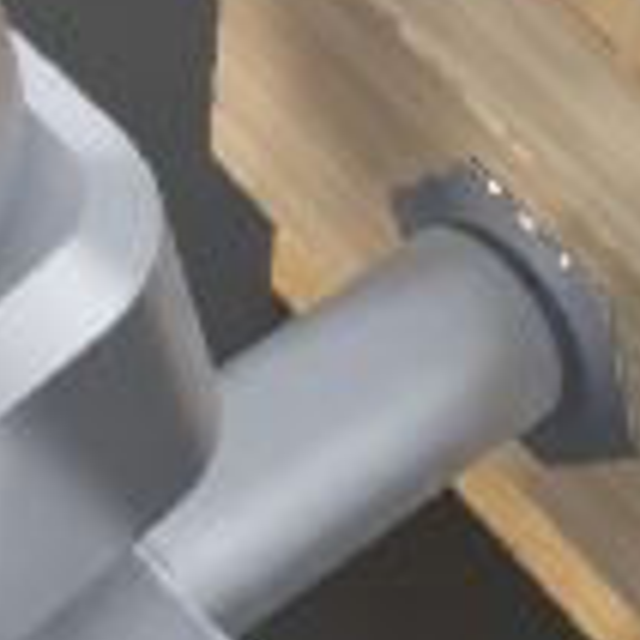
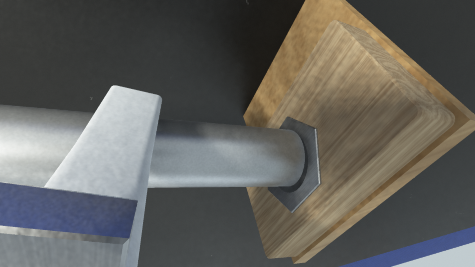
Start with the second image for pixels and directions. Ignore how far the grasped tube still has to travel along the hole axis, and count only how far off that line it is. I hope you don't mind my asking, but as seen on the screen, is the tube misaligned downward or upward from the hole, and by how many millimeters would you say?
Upward, 2.1 mm
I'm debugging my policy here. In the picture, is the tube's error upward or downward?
Upward
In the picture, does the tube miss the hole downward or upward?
It misses upward in the picture.
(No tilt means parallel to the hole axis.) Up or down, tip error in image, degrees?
Up 2.6°
